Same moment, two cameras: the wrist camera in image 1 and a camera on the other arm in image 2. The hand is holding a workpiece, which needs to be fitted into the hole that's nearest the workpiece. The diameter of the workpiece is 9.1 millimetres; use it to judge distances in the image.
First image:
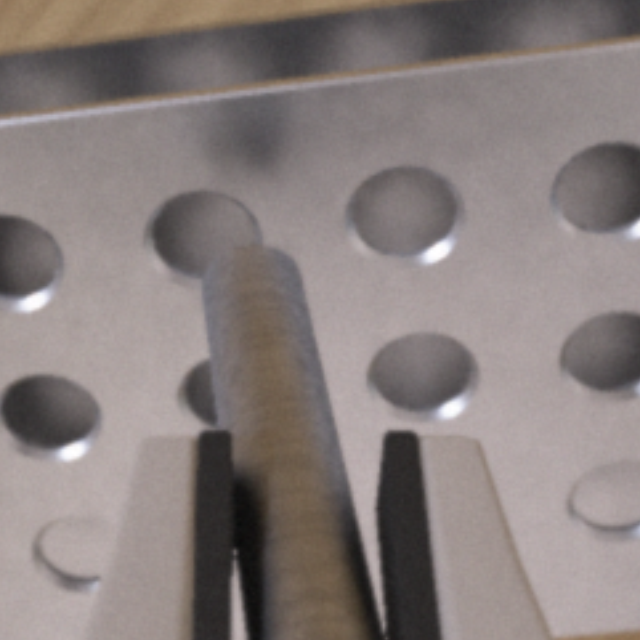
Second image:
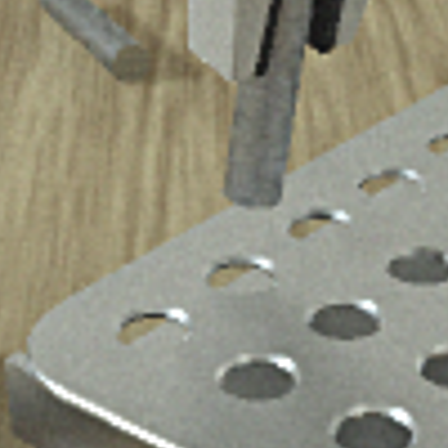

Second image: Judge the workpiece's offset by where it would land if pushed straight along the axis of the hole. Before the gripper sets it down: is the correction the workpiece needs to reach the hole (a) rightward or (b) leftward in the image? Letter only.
b

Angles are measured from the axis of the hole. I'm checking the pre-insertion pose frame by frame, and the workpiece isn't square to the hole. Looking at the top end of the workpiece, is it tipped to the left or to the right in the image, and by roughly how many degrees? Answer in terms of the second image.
To the right, about 8°

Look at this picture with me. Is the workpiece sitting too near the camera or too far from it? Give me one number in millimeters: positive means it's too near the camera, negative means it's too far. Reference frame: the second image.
-5.3 mm

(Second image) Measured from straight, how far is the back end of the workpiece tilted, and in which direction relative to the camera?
2°, away from the camera

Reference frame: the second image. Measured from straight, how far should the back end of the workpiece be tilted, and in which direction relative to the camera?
2°, toward the camera
